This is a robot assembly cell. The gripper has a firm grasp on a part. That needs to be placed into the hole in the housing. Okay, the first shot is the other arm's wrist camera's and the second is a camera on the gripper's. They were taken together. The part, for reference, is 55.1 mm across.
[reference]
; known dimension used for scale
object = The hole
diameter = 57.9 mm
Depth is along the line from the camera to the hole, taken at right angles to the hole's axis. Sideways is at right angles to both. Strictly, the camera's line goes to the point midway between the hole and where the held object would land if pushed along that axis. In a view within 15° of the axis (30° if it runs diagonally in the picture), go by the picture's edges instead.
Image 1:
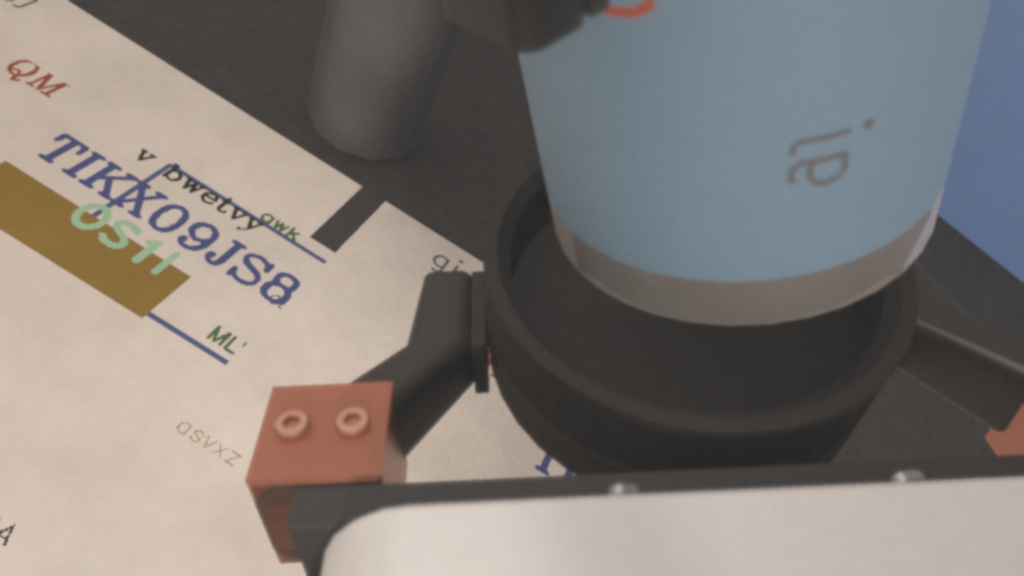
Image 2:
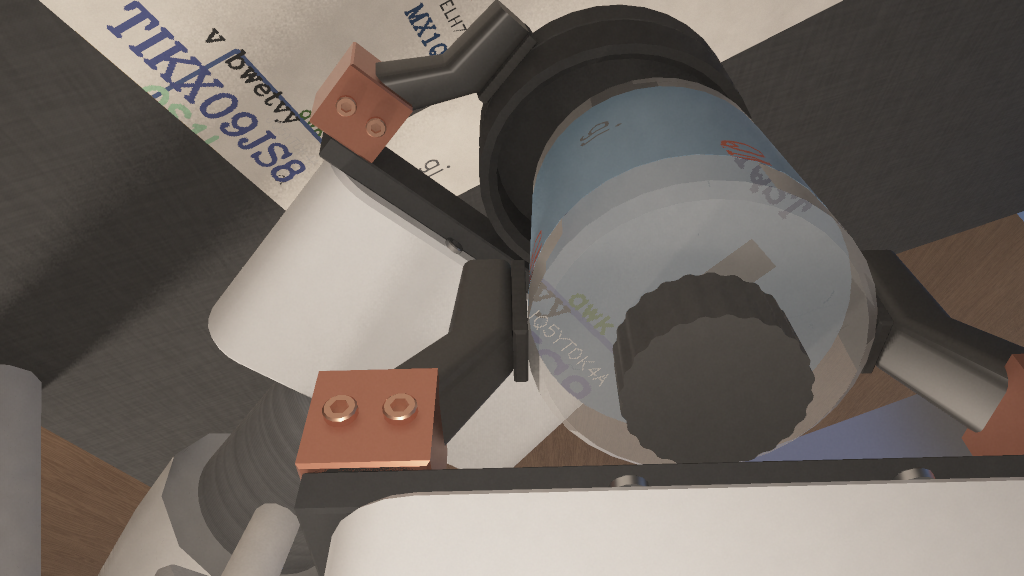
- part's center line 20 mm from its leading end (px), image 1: (732, 87)
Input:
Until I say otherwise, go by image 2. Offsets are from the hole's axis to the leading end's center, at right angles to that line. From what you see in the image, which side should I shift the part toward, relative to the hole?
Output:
The left
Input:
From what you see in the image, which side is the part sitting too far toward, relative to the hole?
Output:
The right
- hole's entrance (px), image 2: (616, 177)
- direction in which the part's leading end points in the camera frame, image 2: [0.04, -0.49, 0.87]
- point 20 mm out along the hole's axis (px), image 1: (718, 143)
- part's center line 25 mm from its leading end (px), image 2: (664, 239)
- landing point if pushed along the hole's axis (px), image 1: (724, 228)
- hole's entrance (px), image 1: (693, 246)
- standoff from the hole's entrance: 5.4 mm
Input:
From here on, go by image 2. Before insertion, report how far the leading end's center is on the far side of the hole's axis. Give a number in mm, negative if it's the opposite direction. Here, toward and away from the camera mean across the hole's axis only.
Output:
3.3
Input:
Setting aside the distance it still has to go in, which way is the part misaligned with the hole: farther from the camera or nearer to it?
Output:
Farther
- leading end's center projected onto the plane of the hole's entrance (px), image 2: (645, 180)
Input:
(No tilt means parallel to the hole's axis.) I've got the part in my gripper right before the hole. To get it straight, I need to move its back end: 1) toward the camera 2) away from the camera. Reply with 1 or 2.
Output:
2
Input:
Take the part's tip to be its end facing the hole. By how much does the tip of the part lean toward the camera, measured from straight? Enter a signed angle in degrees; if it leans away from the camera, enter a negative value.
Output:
-12°
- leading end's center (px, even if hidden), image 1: (731, 203)
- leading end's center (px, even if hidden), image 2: (649, 193)
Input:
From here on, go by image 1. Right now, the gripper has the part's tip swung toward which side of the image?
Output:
Right
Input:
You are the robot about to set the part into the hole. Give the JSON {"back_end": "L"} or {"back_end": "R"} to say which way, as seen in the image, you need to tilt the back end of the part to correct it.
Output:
{"back_end": "R"}
